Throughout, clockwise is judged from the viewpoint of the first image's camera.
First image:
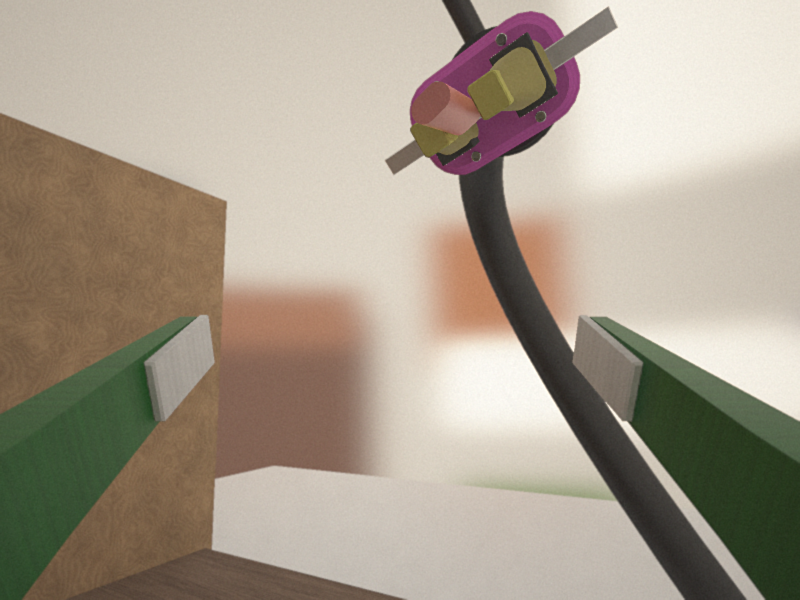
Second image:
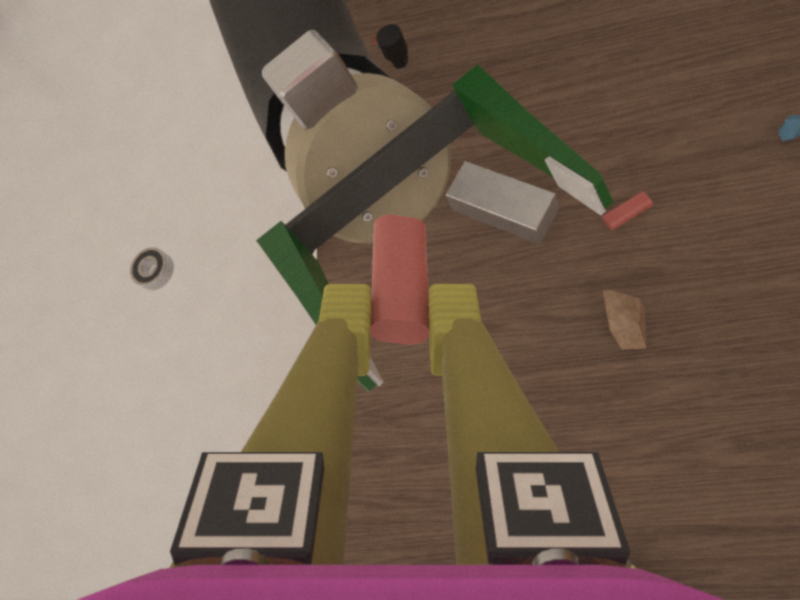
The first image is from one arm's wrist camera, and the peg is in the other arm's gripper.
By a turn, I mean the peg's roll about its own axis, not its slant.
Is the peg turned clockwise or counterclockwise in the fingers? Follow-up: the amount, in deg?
counterclockwise, 10°
